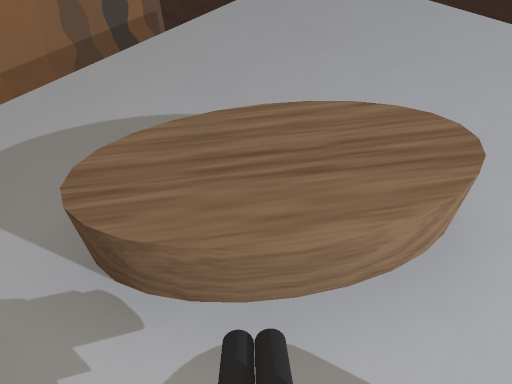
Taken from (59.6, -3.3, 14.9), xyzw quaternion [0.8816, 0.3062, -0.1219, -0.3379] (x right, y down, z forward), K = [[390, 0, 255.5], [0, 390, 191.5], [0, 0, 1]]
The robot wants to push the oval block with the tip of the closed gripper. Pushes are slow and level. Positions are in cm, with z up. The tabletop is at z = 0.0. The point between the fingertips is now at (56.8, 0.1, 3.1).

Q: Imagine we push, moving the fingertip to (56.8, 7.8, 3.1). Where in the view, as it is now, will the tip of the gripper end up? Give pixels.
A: (374, 197)

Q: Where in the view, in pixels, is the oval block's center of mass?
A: (279, 193)

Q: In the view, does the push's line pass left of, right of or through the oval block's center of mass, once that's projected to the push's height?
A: Right of it

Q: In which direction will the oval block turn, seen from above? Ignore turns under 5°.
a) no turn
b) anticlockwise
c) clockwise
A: b

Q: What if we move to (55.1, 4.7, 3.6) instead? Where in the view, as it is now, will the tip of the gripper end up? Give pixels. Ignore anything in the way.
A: (296, 215)
